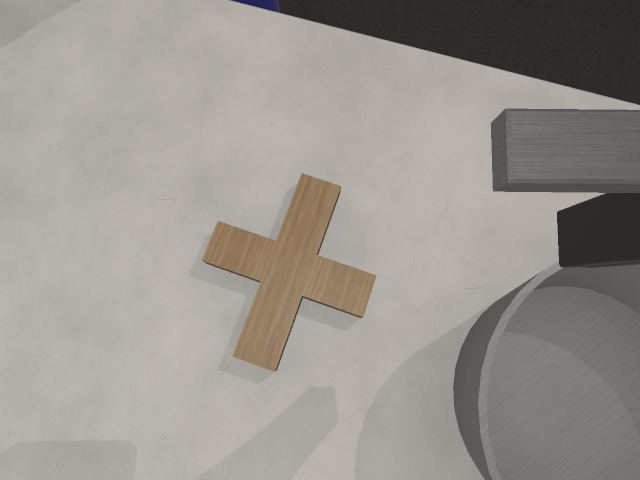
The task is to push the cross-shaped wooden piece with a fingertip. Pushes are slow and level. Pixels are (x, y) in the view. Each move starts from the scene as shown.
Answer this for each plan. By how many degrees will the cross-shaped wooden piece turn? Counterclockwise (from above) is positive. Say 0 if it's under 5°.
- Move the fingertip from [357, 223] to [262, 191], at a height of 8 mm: 44
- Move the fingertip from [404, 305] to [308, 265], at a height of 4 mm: 16
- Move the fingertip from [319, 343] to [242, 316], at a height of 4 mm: -34
